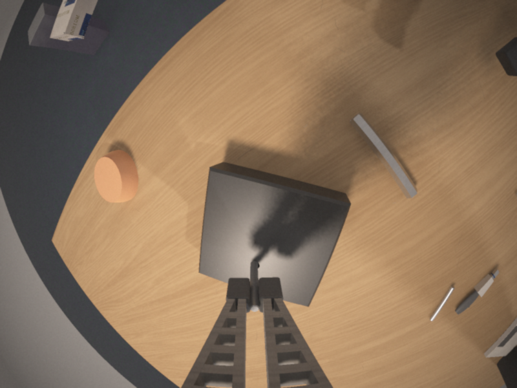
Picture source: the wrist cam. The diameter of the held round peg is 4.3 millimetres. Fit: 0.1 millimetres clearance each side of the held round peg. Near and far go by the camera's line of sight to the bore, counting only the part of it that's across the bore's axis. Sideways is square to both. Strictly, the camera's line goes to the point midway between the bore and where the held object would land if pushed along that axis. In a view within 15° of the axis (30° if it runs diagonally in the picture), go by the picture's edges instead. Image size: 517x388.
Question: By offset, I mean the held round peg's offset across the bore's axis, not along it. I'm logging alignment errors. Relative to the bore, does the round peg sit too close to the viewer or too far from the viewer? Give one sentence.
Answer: It sits too close to the viewer.
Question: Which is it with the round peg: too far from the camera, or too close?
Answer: Too close to the camera, 1.3 mm.
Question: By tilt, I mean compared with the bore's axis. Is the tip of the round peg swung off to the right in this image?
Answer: No.
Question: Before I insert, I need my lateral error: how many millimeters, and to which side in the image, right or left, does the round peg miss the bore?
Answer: 1.3 mm, left
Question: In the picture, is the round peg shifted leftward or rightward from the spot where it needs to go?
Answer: It's shifted leftward.
